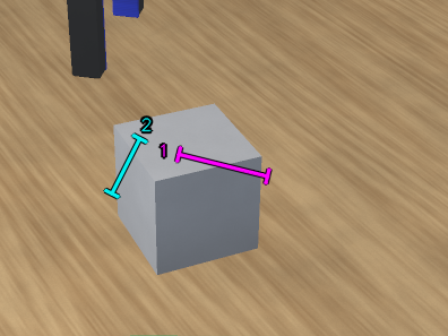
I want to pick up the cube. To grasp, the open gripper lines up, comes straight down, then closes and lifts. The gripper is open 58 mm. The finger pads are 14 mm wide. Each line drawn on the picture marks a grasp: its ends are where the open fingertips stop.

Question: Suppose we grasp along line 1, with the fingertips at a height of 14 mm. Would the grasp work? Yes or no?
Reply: No
